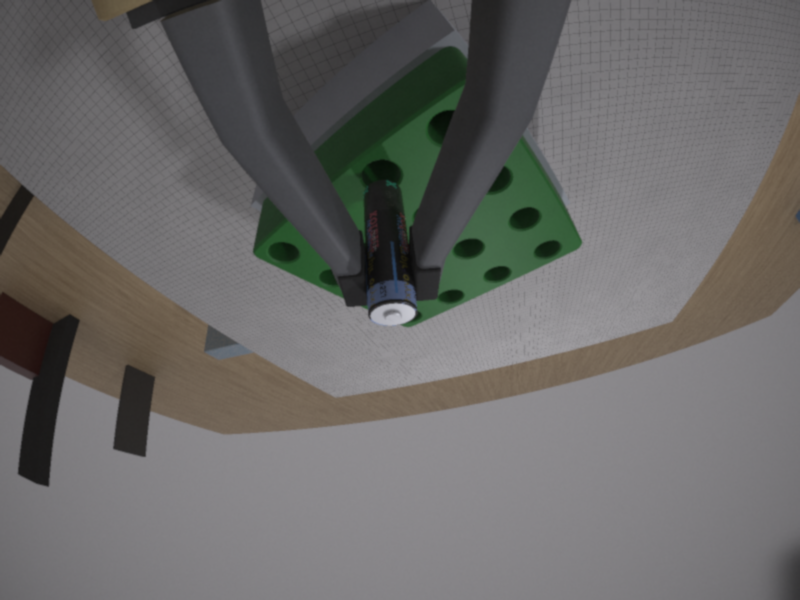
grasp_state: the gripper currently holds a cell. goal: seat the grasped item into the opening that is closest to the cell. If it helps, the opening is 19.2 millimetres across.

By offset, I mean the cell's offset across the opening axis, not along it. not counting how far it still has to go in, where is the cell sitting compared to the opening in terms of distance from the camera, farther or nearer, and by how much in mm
farther, 4 mm

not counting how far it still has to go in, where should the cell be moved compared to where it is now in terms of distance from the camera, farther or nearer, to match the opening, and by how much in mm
nearer, 4 mm

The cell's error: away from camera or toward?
Away from the camera.
